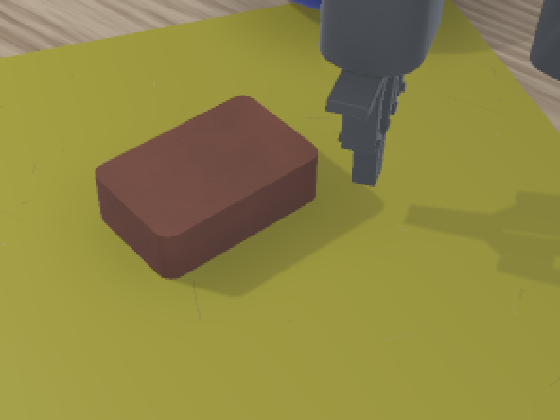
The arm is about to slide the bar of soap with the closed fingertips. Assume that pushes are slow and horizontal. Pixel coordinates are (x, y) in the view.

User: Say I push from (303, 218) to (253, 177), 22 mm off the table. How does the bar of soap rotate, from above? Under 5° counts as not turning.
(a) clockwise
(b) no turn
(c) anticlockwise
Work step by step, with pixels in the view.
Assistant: In the view, it goes mostly left.
The center of mass is at (208, 183). Projected to the push's height, it's at (207, 170).
The push's line passes above the center of mass.
Pushing left, above the center of mass, turns it counterclockwise.
Answer: c
